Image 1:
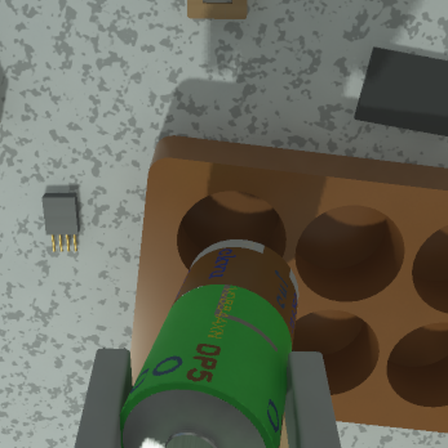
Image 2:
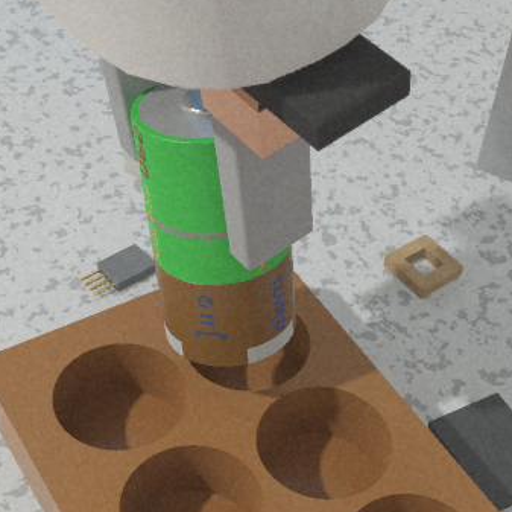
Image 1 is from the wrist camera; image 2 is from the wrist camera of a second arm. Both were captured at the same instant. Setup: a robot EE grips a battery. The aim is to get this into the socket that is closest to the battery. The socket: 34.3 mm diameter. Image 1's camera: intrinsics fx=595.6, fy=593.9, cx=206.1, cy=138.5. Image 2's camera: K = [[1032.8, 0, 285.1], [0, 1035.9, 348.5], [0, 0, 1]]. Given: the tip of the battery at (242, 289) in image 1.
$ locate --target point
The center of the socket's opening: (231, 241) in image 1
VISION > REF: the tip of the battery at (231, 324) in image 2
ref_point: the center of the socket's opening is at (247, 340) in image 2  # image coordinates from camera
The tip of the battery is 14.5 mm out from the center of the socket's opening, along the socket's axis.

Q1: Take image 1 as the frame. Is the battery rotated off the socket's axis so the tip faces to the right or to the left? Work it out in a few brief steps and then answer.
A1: Tip at (242, 289)
50 mm back along its center line: (205, 412)
If it were straight, that would be at (252, 418)
The difference has a component of 46.6 px to the left
At about 4.66 px/mm, that's 46.6 / 4.66 = 10.0 mm
Its rear end leans asin(10.0 / 50) = 12° that way, so its tip points to the right
Final answer: right
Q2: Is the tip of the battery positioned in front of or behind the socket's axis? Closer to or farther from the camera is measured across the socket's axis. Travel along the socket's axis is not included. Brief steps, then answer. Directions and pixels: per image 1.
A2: Image 1: tip at (242, 289), socket at (231, 241)
Image 2: tip at (231, 324), socket at (247, 340)
Let g be the gap along the axis, d the offset away from image 1's camera, and s the offset to the right in image 1
s ≈ 2.2 mm
In image 1 it looks 14.1 mm out along the axis: 0.47 g + 0.88 d - 0.01 s = 14.1
In image 2 it looks 3.7 mm out along the axis: 0.65 g - 0.54 d - 0.53 s = 3.7
Solving: g = 14.4 mm, d = 8.3 mm
Final answer: behind
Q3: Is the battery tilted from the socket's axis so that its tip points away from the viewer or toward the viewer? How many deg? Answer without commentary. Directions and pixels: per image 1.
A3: 2 degrees away
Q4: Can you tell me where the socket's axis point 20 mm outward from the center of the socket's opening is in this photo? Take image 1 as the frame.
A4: (233, 275)
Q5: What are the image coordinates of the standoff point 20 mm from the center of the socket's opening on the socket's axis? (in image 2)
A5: (250, 289)
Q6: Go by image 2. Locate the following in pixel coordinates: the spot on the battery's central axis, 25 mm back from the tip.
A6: (222, 242)
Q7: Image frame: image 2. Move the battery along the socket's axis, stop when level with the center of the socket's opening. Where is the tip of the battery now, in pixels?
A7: (229, 361)
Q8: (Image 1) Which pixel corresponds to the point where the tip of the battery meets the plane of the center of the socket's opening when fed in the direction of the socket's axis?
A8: (240, 264)
